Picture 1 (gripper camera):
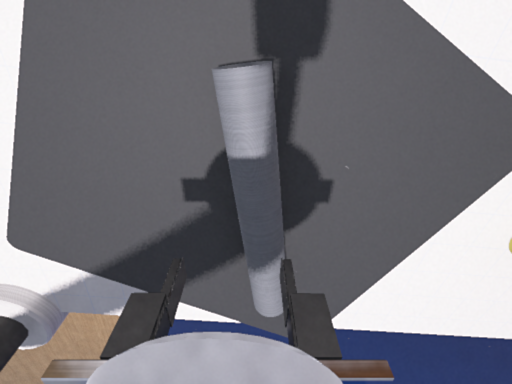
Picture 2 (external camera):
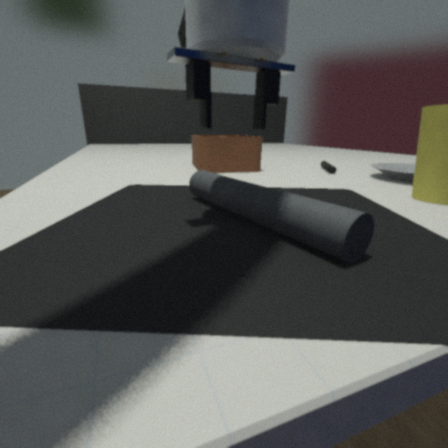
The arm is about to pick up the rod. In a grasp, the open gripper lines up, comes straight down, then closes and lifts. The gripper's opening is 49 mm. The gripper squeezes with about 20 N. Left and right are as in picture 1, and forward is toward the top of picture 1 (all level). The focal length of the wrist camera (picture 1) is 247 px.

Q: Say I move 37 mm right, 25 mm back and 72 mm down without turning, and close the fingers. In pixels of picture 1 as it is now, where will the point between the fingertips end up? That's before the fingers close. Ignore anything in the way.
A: (286, 220)

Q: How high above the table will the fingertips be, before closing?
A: 11 mm

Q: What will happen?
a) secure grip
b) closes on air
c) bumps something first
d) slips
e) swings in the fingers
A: c

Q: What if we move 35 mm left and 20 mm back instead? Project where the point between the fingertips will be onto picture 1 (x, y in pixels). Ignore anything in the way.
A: (172, 292)

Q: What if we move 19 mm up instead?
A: (229, 298)

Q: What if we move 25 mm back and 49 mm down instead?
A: (239, 239)
